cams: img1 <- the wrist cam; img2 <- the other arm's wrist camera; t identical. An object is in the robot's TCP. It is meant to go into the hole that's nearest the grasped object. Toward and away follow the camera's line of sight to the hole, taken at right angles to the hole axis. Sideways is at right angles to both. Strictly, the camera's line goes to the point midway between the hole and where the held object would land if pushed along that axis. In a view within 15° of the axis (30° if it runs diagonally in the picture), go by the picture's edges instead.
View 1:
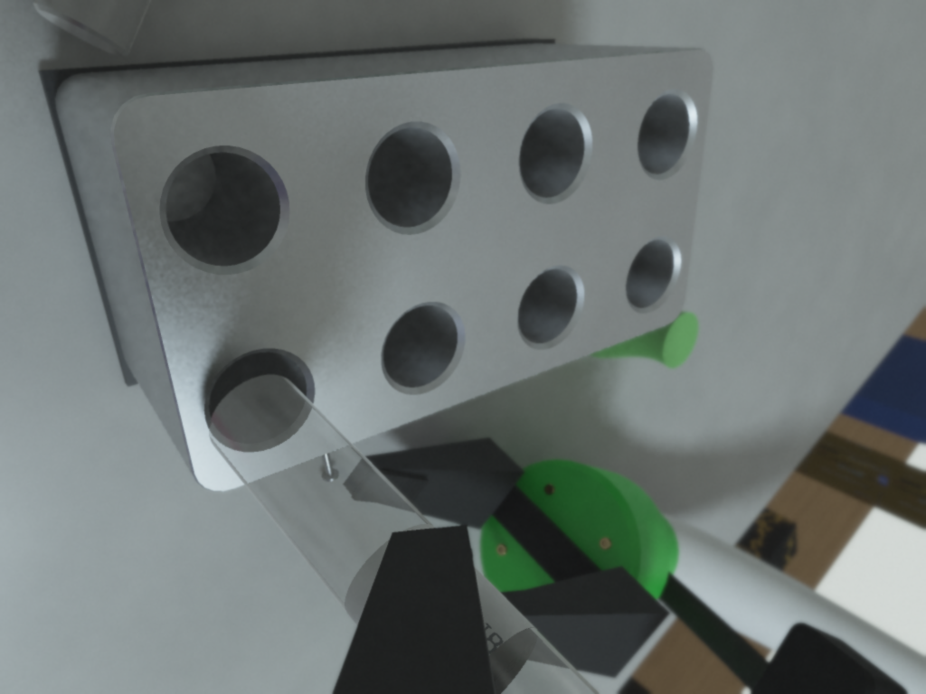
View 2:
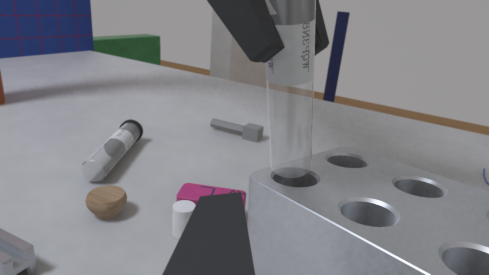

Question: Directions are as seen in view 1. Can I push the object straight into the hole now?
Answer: No. Tilt the object's rear end 16 deg toward the viewer, pivoting on its tip. Move the object 3 mm to the right and 2 mm away from the viewer. Then push it straight in.
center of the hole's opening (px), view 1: (262, 401)
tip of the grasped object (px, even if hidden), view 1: (252, 413)
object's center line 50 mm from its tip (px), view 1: (386, 562)
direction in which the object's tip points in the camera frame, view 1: [-0.66, -0.51, 0.55]
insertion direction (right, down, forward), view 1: [-0.57, -0.35, 0.74]
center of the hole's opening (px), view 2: (295, 176)
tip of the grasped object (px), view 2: (291, 166)
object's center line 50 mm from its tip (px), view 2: (290, 80)
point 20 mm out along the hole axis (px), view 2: (297, 141)
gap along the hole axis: 4 mm
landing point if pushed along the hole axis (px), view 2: (290, 174)
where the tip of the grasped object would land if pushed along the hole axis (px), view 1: (246, 405)
